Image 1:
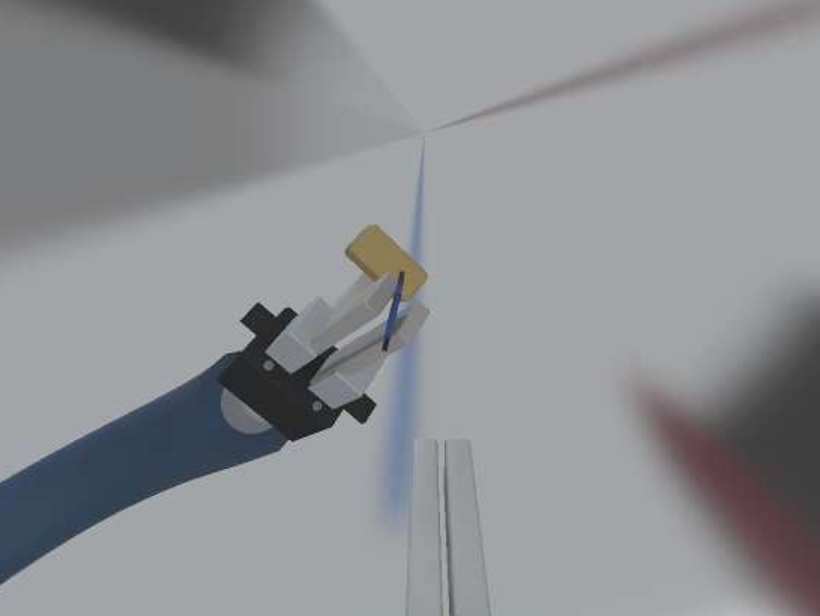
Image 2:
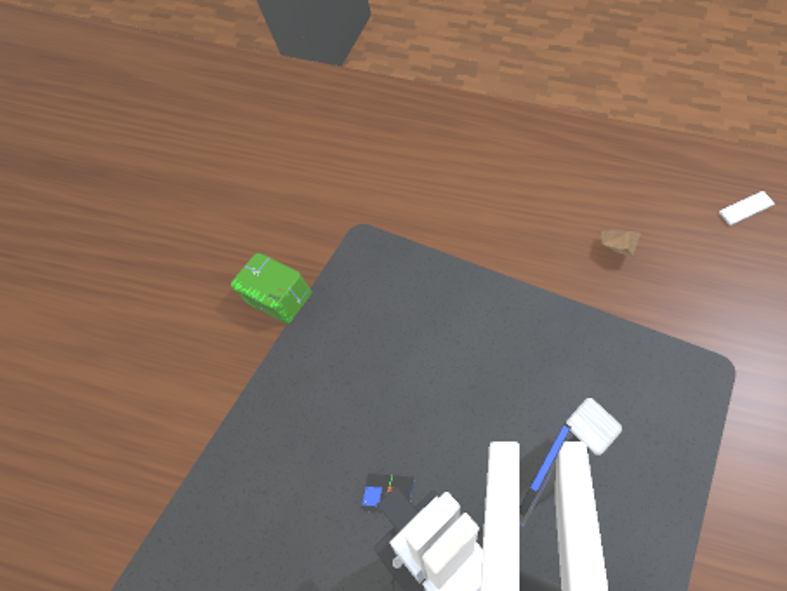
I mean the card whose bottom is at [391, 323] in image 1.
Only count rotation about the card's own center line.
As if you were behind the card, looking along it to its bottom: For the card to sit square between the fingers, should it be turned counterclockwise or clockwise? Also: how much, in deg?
counterclockwise, 30°
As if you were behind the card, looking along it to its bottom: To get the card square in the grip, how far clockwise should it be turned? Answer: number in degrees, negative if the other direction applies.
-30
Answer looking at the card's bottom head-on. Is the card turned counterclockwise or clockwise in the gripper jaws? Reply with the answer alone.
counterclockwise
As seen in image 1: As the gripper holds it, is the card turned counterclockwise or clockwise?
counterclockwise
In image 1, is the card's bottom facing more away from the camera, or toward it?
toward
